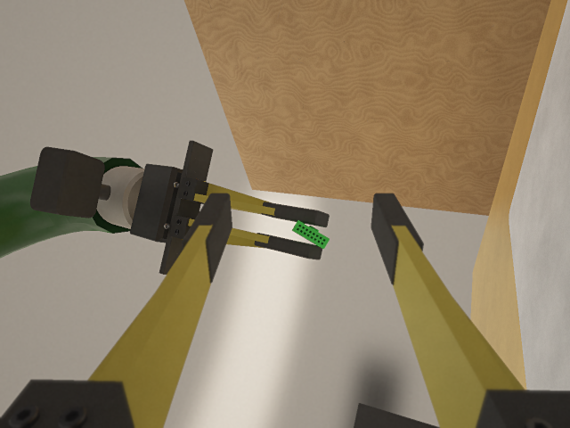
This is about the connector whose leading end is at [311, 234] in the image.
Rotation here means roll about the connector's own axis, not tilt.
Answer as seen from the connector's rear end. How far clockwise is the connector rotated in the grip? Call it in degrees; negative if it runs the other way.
-18
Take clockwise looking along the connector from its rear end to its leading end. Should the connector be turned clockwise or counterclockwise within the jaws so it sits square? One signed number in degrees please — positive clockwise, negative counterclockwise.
18
